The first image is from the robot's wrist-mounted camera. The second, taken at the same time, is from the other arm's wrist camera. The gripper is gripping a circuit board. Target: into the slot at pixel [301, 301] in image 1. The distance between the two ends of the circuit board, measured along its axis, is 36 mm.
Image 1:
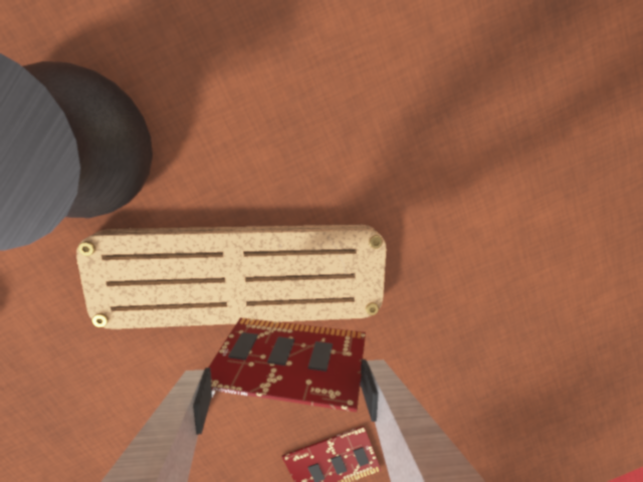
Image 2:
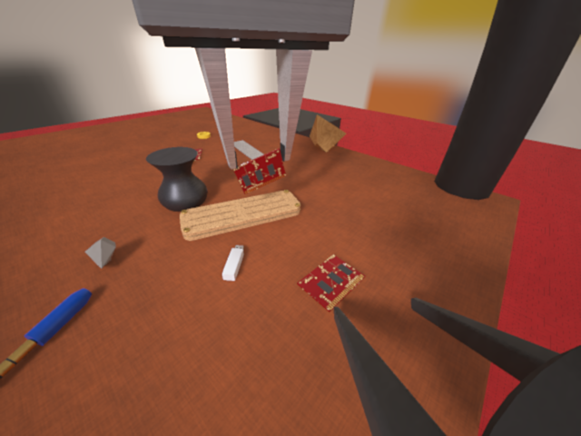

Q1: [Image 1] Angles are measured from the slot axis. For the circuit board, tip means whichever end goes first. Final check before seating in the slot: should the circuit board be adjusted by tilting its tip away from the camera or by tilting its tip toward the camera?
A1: It should be adjusted by tilting its tip 6° away from the camera.
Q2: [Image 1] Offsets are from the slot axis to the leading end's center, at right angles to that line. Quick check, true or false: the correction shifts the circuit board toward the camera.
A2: False
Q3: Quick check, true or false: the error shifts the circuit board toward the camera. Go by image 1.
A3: True
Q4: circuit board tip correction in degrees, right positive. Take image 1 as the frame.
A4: -17
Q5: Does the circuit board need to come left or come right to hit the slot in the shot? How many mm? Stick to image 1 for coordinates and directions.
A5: Right, 1.1 mm
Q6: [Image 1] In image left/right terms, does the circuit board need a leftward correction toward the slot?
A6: No
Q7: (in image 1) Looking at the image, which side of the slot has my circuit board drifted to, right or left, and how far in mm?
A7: Left, 1.1 mm
